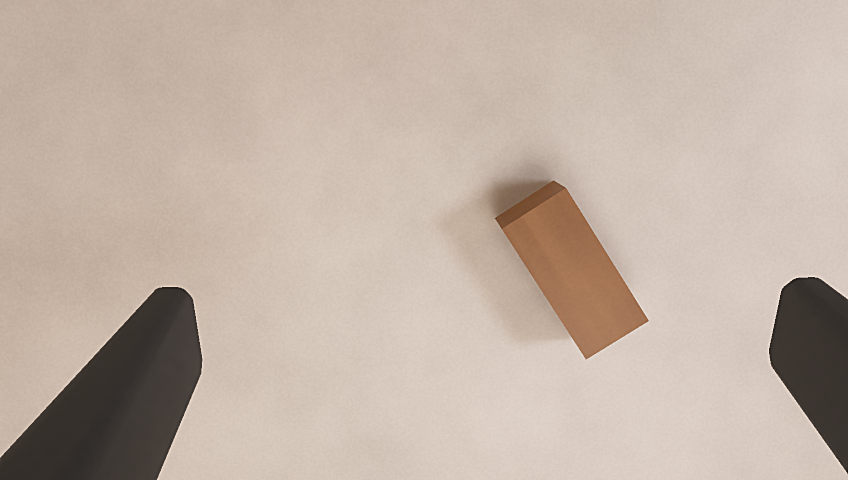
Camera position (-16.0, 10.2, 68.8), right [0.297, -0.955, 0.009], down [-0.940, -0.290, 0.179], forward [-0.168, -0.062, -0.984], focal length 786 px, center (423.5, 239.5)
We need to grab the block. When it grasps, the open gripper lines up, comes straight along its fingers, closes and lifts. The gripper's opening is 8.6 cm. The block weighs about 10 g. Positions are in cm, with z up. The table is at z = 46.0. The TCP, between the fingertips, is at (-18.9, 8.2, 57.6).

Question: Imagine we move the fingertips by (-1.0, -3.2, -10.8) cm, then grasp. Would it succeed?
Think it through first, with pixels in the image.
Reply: Open fingertips: (397, 285) and (695, 281)
Their height above the table: 0.8 cm
Way in: clear.
The fingers overlap it by 1.4 cm from their tips.
Width at the pads: 2.7 cm
Once gripped, the pads press on it head-on.
Weight: about 10 g
Center of mass: (569, 267)
The pads can hold that.
Answer: Yes.

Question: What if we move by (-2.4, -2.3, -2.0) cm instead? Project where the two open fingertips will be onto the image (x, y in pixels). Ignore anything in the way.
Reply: (318, 457) and (794, 449)

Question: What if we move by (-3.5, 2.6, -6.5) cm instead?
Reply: (130, 354) and (496, 348)

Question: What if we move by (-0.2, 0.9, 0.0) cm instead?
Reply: (134, 323) and (712, 314)

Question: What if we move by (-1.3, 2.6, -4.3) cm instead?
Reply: (116, 290) and (538, 283)
